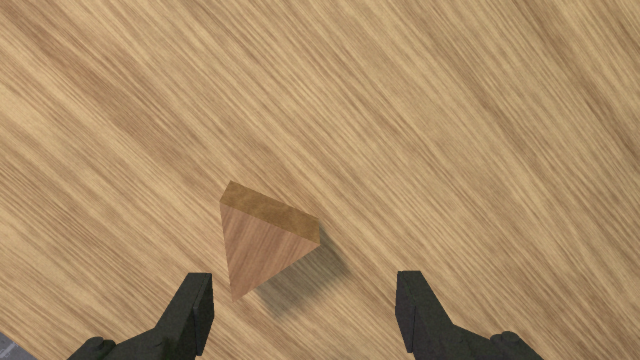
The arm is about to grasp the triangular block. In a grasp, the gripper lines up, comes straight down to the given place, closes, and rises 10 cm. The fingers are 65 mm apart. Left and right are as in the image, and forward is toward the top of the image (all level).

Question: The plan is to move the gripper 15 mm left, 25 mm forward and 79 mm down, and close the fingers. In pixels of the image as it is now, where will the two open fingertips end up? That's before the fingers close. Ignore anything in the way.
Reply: (208, 166) and (338, 166)

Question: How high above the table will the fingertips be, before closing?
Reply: 19 mm

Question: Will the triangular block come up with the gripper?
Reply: No.
